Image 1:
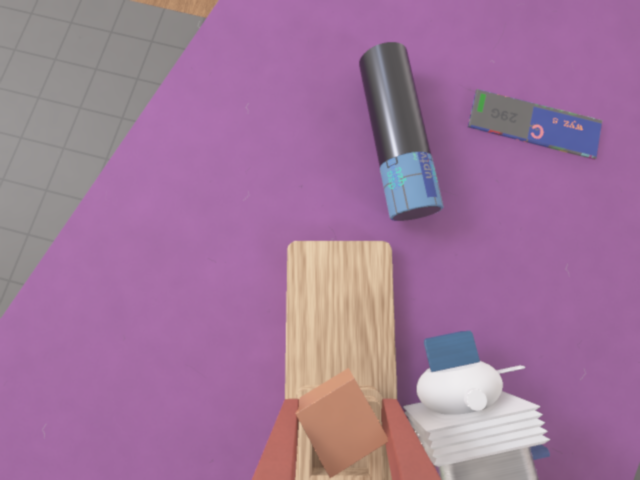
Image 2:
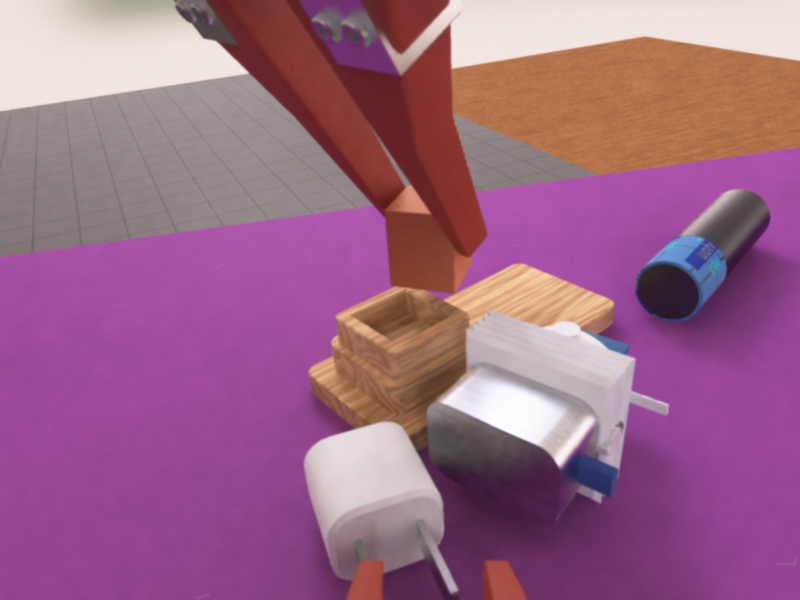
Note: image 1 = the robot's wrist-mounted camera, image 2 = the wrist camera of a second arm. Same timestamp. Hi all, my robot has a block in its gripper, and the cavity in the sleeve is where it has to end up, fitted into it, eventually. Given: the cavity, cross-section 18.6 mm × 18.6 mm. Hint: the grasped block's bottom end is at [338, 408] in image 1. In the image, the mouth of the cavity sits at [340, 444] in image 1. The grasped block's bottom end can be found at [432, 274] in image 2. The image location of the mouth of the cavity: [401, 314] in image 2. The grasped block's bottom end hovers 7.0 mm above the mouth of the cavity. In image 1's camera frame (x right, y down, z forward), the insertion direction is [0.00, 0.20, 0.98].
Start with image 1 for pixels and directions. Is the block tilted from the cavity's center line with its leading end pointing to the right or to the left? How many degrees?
0°
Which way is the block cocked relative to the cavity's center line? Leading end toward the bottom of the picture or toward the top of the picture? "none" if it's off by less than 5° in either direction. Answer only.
none
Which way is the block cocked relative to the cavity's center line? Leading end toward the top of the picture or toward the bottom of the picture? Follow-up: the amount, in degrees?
0°
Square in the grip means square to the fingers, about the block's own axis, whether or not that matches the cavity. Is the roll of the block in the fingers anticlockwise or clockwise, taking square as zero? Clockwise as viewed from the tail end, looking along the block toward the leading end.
Anticlockwise
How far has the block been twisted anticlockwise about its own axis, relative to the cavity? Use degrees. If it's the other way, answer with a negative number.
30
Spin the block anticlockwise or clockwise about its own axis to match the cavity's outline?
Clockwise
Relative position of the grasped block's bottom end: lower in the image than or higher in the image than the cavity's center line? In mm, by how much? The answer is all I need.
Higher, 12 mm
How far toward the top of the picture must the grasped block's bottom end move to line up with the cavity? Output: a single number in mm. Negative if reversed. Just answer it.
-12
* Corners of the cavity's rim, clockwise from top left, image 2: [352, 315], [405, 290], [451, 314], [397, 342]
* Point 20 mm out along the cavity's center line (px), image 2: [396, 247]
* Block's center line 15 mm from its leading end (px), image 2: [430, 223]
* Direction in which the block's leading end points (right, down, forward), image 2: [0.06, 0.86, 0.51]
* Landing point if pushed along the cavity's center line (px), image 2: [433, 296]
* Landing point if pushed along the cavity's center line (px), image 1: [337, 403]
